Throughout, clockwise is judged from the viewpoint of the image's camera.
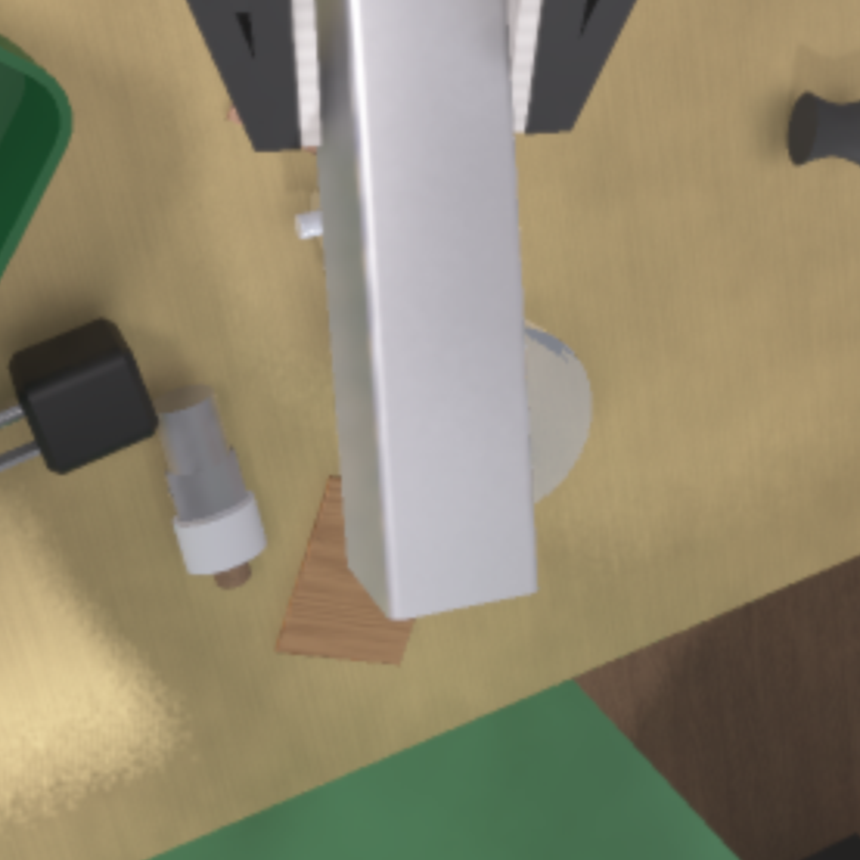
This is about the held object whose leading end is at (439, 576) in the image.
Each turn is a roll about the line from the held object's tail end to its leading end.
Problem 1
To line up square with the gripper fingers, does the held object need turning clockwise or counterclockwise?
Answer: clockwise
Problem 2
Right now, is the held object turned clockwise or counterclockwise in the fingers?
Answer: counterclockwise
